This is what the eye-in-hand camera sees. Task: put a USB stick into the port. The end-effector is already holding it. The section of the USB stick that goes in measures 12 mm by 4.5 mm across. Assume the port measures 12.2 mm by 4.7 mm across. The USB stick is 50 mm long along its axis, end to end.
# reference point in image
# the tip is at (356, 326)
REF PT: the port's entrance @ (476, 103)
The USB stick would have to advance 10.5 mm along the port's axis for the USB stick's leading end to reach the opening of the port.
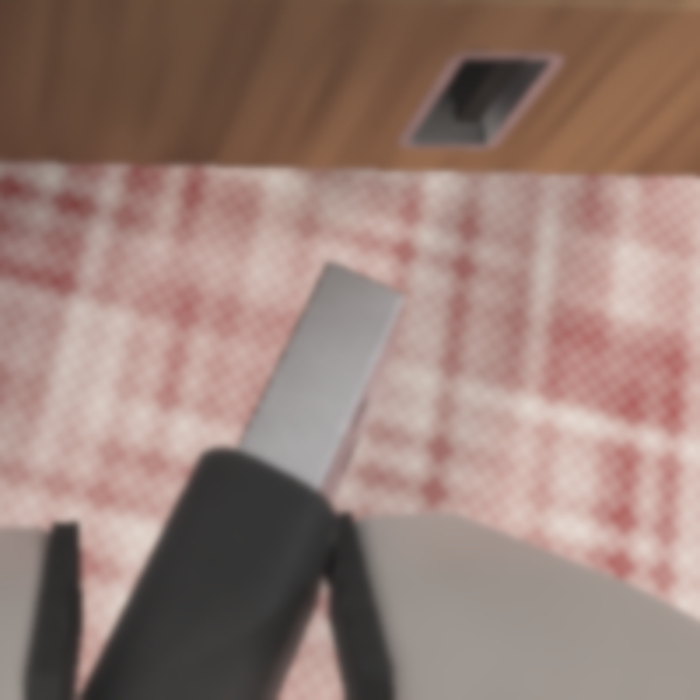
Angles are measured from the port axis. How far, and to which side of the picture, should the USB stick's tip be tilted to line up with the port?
26° to the left
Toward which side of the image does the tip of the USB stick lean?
Right
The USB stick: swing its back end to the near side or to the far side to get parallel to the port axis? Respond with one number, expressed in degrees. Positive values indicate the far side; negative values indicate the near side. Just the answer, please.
16
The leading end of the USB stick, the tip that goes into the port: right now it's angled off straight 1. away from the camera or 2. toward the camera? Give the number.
1
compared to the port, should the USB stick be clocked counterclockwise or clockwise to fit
clockwise
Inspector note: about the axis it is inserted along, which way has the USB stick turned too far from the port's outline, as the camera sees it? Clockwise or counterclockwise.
counterclockwise
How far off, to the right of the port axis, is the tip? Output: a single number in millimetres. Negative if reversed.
-7.7
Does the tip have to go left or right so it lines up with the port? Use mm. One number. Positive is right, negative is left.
7.7
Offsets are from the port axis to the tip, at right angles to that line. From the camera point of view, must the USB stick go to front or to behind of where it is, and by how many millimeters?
To front, 4.8 mm
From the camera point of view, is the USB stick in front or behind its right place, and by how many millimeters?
Behind, 4.8 mm
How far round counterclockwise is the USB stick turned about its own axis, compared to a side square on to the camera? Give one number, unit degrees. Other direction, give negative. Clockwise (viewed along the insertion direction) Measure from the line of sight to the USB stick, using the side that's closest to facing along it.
6
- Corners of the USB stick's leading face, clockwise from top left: (327, 256), (408, 292), (382, 391), (309, 357)
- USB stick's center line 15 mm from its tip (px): (239, 578)
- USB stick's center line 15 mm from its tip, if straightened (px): (381, 626)
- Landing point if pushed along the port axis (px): (340, 145)
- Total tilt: 30°
